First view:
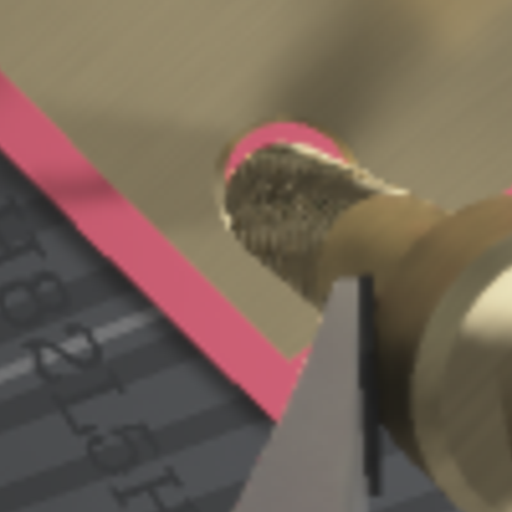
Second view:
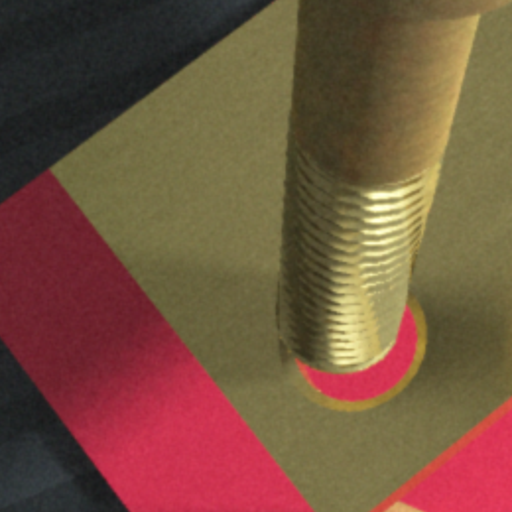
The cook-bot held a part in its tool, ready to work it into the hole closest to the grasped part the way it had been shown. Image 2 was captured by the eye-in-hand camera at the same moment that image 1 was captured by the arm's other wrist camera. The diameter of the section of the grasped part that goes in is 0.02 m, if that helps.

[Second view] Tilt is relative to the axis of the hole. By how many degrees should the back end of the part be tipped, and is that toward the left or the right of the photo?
17.5°, toward the left.

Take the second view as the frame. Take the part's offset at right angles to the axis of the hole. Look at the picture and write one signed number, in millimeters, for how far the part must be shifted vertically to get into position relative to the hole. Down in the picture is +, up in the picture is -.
+0.9 mm

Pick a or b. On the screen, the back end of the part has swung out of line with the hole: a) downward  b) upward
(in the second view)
b

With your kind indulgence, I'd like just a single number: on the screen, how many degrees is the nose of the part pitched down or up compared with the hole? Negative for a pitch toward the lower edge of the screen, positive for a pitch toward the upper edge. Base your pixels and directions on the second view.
-12.7°
